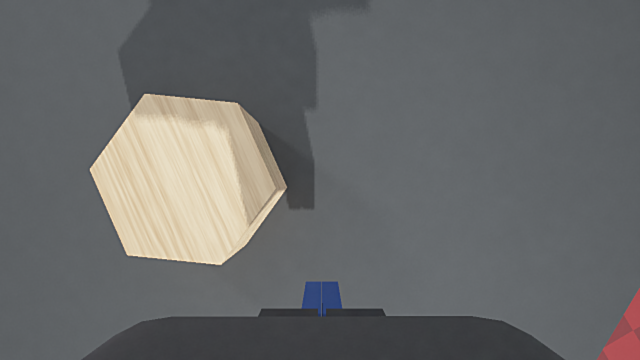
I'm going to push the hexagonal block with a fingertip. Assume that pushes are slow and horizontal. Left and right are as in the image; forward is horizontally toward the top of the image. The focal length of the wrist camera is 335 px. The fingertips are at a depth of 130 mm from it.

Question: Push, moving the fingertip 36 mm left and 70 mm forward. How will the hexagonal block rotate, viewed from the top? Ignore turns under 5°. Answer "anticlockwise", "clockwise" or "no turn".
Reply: anticlockwise

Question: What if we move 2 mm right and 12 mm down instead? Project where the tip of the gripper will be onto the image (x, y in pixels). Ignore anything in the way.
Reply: [326, 297]

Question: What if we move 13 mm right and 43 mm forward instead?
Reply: [354, 197]

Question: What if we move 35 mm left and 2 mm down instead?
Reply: [232, 305]

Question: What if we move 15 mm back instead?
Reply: [321, 345]

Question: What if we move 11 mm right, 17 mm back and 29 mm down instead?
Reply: [345, 322]

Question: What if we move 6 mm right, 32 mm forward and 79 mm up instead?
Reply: [362, 289]

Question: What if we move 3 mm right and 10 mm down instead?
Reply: [329, 298]
